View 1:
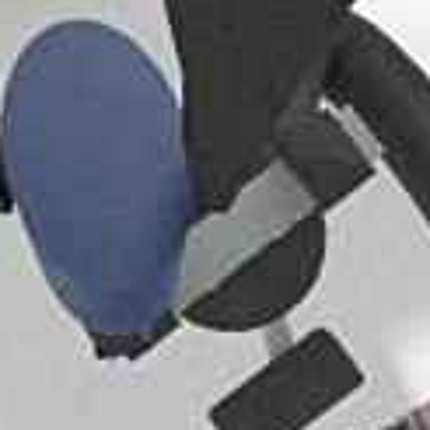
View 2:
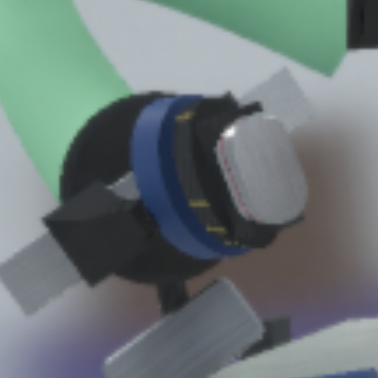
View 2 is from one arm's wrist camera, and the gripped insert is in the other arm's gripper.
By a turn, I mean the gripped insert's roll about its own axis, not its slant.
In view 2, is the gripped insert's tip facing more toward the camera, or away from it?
Toward

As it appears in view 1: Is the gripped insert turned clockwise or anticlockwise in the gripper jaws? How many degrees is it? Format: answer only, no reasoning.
13.6° anticlockwise

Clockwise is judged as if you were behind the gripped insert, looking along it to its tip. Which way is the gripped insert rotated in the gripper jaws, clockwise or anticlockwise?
Anticlockwise

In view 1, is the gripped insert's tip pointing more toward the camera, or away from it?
Away

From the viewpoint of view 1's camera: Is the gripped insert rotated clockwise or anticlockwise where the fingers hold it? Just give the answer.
Anticlockwise
